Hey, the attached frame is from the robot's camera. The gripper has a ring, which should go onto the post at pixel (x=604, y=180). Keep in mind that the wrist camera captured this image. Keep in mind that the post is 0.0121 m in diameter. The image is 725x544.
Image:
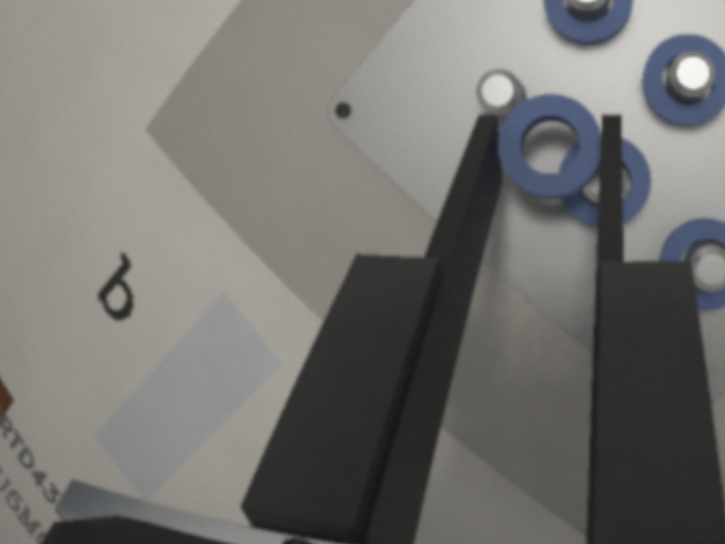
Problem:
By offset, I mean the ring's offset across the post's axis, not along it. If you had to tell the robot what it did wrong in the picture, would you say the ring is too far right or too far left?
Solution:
I'd say it's too far left.

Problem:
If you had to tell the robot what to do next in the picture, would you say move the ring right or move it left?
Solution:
I'd say move it right.

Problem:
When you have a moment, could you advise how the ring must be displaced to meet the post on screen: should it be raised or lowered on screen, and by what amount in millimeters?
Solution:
Lowered, 8 mm

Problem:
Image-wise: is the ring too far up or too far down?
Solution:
Too far up

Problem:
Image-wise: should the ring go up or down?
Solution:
Down

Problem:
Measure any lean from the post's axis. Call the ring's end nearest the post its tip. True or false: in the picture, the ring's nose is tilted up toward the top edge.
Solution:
False
